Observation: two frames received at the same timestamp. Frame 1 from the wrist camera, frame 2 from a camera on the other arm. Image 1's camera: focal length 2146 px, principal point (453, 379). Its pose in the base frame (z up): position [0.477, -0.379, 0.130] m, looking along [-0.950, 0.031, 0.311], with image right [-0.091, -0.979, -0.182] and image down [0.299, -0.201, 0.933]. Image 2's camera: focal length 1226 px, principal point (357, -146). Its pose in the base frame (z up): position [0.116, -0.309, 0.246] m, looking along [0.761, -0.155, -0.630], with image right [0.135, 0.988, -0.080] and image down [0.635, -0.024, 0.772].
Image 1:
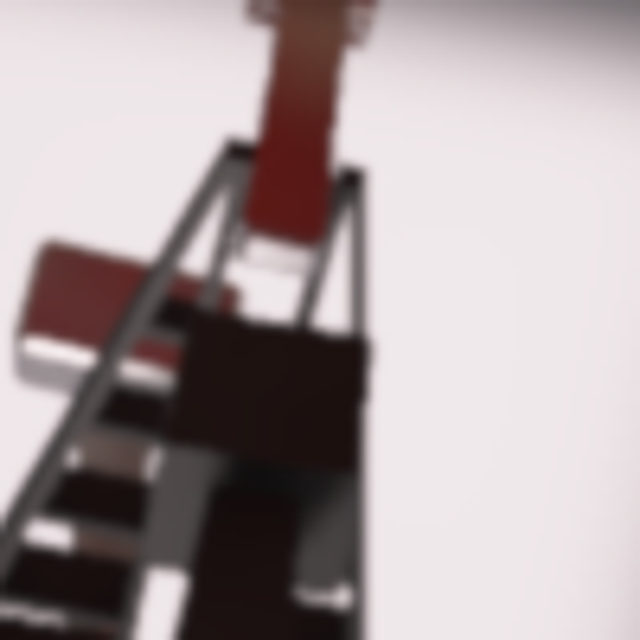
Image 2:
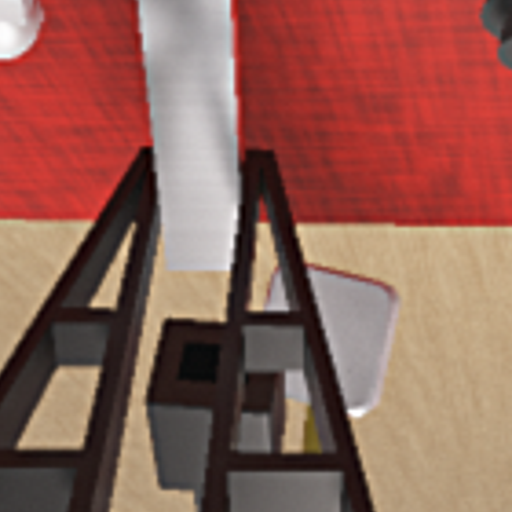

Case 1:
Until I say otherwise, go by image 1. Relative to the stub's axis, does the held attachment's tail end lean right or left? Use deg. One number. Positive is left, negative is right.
1
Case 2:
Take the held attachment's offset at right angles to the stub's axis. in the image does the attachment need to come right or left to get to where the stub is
left
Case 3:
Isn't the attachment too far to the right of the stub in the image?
Yes
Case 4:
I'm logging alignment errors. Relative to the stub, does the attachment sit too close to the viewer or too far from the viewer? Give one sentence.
It sits too close to the viewer.
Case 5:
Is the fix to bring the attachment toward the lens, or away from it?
Away from the lens, 4.3 mm.
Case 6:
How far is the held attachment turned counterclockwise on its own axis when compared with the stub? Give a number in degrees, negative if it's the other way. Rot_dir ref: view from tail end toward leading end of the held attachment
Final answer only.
4
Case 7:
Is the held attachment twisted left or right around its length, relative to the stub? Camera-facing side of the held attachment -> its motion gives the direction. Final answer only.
left
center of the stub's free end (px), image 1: (278, 256)
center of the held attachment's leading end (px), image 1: (273, 378)
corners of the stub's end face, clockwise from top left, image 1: (250, 238), (311, 252), (305, 274), (244, 260)
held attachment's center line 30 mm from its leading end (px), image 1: (241, 582)
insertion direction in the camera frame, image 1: [0.00, -0.56, 0.83]
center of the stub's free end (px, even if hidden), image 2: (207, 258)
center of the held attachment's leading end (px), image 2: (215, 363)
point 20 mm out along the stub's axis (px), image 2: (214, 353)
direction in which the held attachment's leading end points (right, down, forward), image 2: [0.01, -0.82, -0.58]
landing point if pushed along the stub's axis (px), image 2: (205, 227)
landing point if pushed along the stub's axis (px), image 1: (294, 222)
